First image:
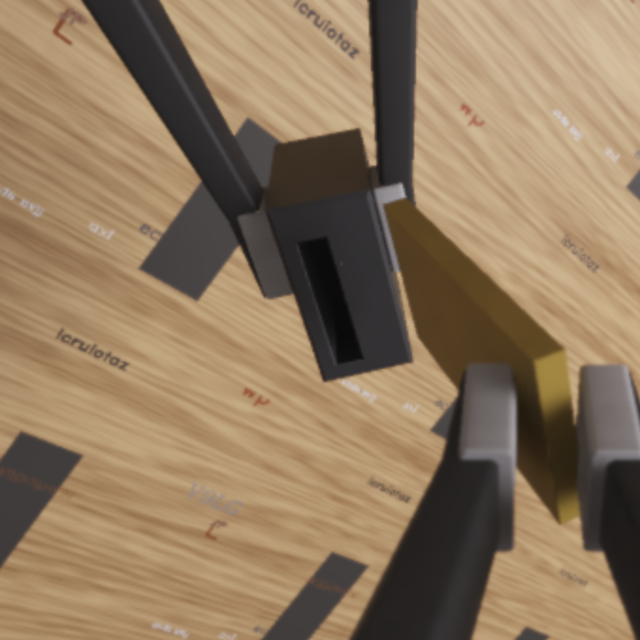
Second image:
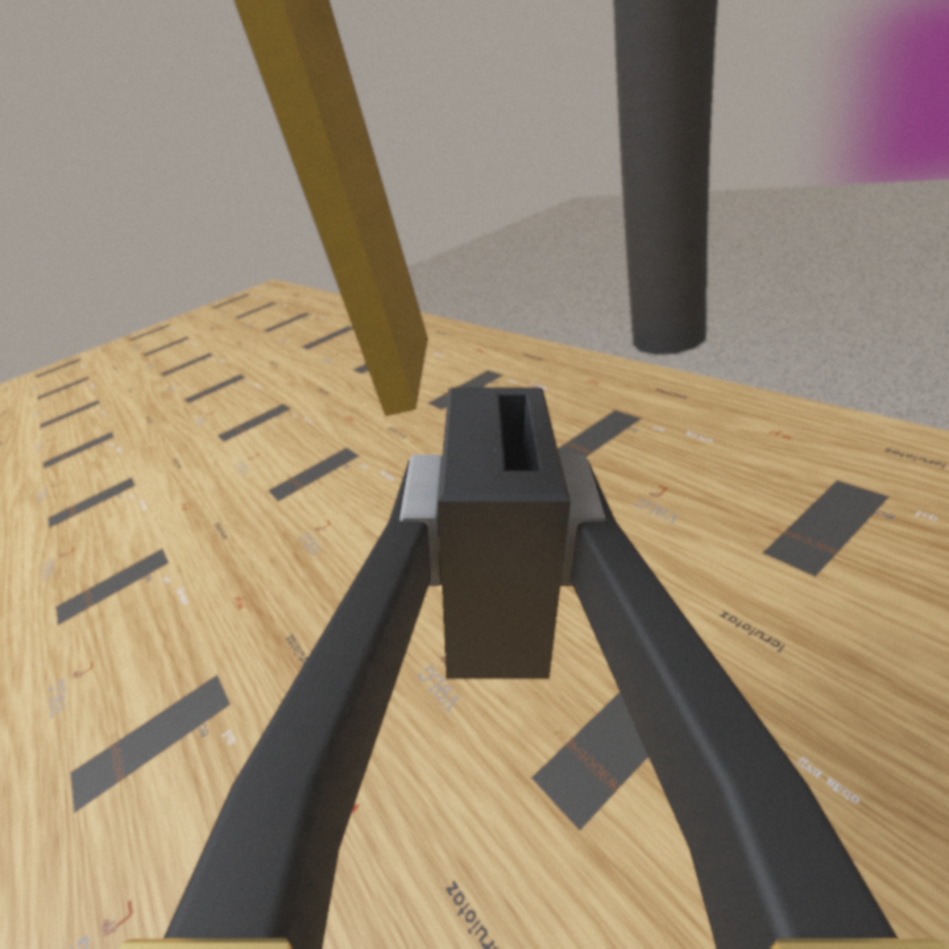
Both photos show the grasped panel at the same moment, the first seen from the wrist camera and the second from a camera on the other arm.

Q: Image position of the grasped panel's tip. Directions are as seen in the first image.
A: (411, 270)
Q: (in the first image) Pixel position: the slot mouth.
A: (331, 305)
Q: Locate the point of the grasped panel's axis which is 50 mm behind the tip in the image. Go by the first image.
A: (493, 365)
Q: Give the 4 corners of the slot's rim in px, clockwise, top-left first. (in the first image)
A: (297, 244), (325, 238), (362, 359), (336, 365)
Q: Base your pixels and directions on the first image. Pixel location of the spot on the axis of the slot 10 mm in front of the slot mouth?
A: (332, 322)
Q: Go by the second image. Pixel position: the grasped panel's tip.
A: (409, 373)
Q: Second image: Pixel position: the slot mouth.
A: (517, 426)
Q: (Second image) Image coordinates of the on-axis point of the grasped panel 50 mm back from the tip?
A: (313, 74)
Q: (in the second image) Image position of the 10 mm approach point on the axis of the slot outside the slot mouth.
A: (518, 388)
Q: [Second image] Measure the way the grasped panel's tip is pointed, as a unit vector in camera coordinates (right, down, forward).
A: [0.23, 0.82, 0.53]
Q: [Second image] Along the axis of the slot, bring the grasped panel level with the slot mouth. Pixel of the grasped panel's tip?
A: (415, 458)
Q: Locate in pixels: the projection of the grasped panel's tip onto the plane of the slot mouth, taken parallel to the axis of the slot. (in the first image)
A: (404, 238)
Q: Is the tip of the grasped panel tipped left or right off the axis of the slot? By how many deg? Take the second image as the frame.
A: Right, 13°
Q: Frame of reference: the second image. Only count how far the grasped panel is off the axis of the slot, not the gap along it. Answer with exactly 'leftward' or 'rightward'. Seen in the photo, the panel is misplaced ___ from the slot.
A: leftward
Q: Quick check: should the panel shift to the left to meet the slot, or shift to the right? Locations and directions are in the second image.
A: It should shift to the right.
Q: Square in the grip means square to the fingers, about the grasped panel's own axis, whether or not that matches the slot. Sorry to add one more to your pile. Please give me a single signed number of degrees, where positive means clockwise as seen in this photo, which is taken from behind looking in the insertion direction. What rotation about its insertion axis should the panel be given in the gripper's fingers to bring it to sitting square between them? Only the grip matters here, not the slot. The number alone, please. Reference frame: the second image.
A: 10
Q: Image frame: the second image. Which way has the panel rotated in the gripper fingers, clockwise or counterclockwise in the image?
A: Counterclockwise
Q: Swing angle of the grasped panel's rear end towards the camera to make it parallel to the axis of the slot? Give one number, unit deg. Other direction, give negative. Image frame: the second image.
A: +1
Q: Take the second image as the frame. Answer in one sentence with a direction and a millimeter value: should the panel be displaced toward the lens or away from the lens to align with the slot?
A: It should be displaced 14 mm away from the lens.
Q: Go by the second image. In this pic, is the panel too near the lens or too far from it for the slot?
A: Too near
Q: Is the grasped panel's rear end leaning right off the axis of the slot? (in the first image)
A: Yes
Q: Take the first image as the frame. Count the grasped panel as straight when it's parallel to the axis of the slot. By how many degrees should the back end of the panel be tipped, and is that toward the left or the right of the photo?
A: 13°, toward the left.
